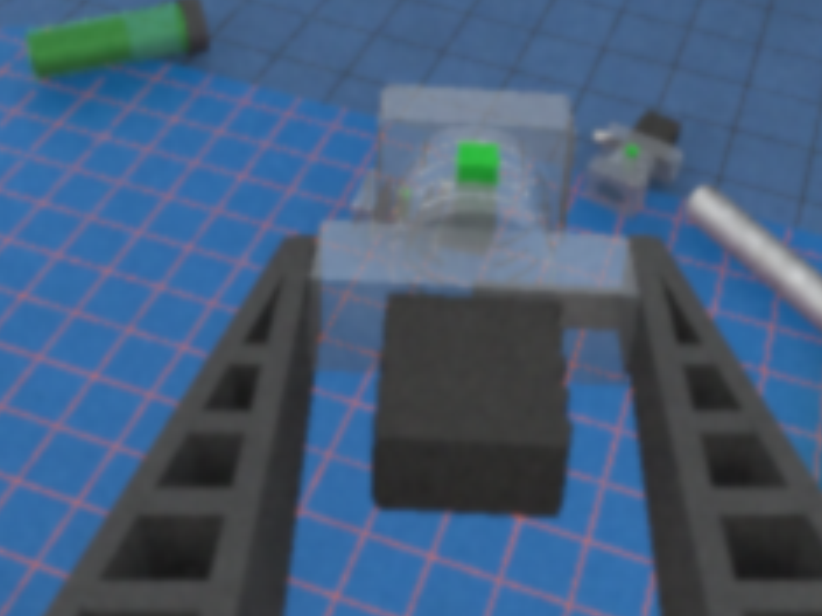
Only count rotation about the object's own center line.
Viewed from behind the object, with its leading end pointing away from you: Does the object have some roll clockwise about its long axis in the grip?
Yes
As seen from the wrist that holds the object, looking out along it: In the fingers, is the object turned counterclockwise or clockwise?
Clockwise
